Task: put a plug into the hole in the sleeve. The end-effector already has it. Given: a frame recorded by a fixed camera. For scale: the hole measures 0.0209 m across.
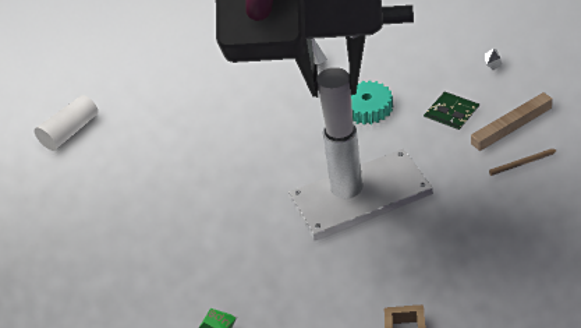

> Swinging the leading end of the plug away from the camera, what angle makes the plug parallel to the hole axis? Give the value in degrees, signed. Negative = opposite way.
0
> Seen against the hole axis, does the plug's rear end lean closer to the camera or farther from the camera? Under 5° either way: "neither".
neither
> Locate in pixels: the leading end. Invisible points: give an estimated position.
x=339, y=128
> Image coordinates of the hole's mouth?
x=339, y=131
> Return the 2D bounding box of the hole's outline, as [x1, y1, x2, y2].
[324, 121, 354, 141]
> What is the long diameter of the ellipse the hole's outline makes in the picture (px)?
31 px
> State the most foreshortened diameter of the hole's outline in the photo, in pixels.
20 px
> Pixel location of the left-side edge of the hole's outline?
x=324, y=132
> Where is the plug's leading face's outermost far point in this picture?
x=338, y=119
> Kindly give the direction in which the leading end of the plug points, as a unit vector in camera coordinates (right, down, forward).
[0.00, 0.73, 0.69]
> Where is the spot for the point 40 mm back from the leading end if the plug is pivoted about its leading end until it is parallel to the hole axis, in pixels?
x=334, y=83
